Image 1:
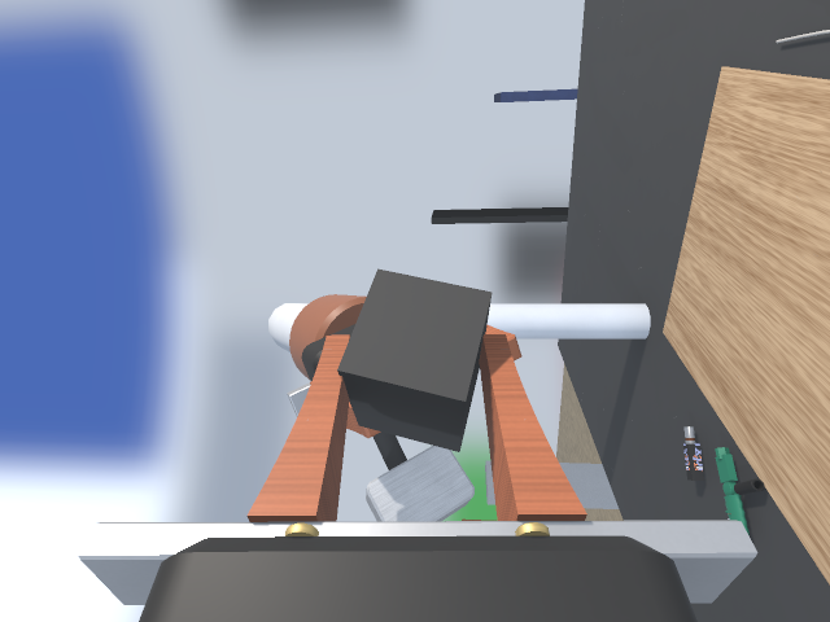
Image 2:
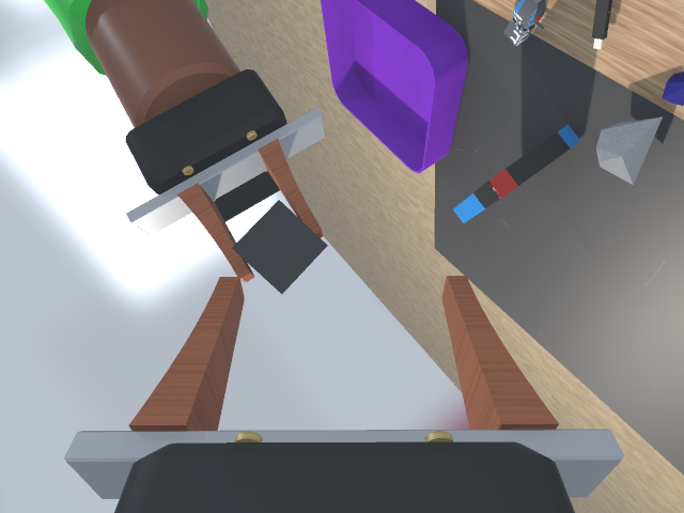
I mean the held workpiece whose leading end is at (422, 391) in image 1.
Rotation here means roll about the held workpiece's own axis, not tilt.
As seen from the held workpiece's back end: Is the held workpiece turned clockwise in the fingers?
Yes
